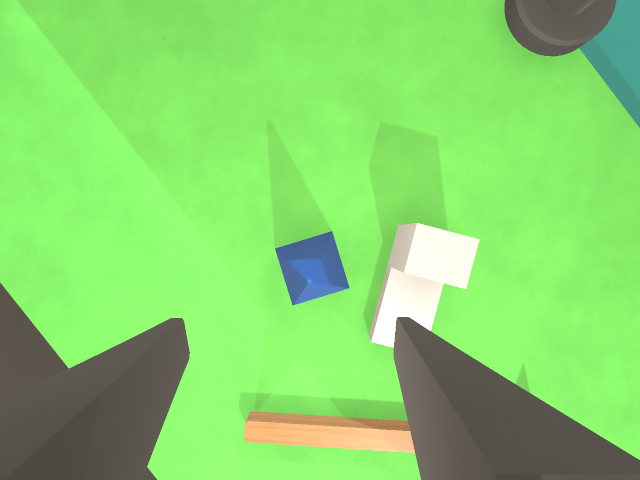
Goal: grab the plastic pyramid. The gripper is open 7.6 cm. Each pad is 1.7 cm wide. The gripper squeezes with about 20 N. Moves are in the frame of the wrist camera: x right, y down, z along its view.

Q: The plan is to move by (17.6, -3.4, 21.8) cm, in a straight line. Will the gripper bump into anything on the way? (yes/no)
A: yes

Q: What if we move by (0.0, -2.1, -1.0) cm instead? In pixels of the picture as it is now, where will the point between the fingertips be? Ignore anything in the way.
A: (288, 282)

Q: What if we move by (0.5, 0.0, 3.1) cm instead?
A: (307, 317)
